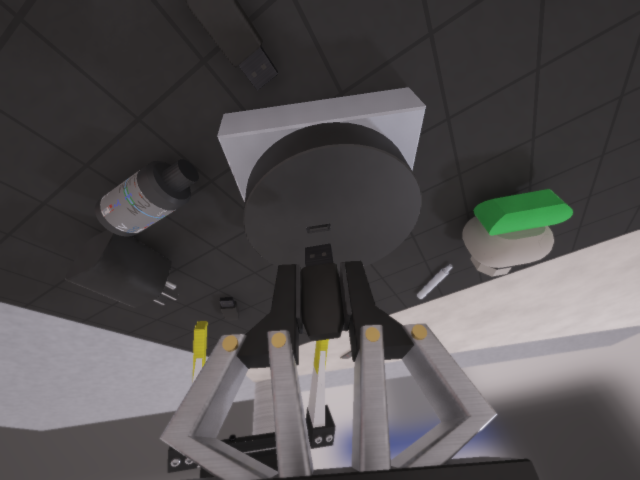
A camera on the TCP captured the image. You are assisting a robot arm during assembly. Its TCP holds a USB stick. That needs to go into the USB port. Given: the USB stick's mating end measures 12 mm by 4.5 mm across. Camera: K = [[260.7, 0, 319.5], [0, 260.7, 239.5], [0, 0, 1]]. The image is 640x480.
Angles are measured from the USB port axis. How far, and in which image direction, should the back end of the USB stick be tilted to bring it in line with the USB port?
3° to the right

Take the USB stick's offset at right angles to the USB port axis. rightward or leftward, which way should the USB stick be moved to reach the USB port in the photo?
rightward

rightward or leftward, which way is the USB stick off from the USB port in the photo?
leftward

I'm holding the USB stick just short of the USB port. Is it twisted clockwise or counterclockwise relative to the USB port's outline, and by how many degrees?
Counterclockwise, 6 degrees.

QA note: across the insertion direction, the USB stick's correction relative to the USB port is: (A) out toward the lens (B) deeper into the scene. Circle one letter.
B

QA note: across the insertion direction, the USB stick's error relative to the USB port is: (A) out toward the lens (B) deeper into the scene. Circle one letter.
A

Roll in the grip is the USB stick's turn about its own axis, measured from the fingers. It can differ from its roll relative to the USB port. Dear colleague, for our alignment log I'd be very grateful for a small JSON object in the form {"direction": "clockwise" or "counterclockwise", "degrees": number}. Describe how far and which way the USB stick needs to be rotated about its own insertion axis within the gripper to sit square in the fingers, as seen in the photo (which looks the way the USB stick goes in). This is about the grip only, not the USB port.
{"direction": "clockwise", "degrees": 10}

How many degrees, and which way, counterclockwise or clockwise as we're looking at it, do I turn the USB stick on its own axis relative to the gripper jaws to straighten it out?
10 degrees clockwise
